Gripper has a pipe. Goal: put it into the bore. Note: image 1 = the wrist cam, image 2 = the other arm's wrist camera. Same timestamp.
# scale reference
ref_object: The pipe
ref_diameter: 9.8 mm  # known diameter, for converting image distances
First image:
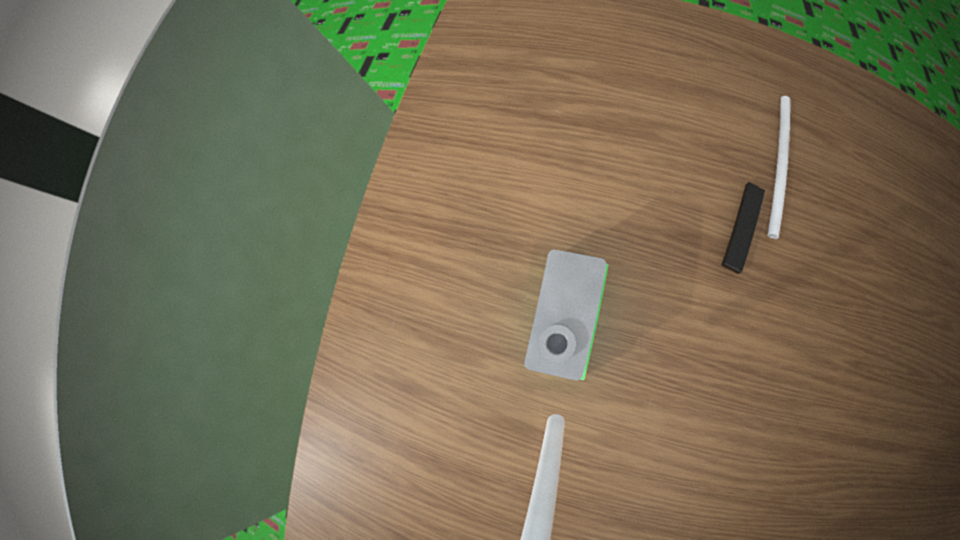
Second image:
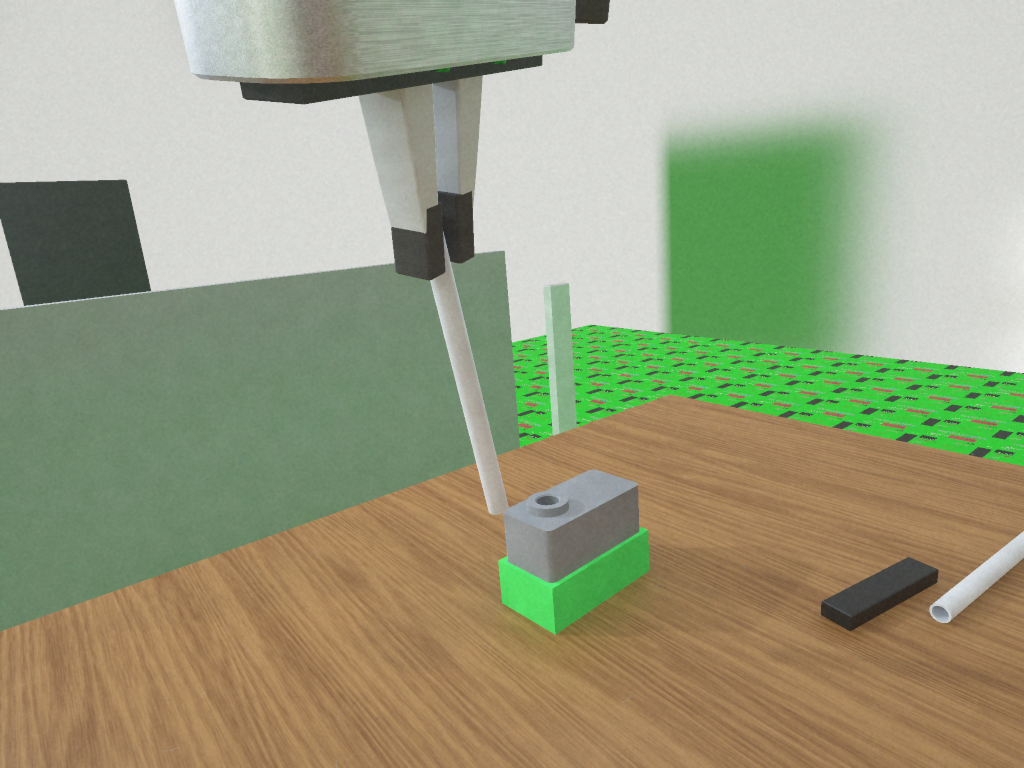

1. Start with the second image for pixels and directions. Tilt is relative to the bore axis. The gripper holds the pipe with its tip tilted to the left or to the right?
The tip is tilted to the right.

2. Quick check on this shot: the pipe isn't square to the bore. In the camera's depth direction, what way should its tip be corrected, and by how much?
Toward the camera, 10°

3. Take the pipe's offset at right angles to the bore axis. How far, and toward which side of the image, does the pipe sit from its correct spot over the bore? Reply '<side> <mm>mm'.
left 25mm

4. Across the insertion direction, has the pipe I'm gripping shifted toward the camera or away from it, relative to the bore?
It has shifted toward the camera.

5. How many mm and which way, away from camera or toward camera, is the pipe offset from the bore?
36 mm toward the camera.

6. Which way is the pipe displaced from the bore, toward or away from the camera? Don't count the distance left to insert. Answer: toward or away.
toward
